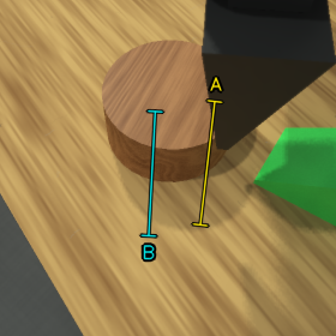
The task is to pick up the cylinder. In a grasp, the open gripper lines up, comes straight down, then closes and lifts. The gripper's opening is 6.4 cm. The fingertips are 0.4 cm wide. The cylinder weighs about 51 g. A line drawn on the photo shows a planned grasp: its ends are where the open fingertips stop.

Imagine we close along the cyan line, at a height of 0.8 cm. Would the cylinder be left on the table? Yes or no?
Yes
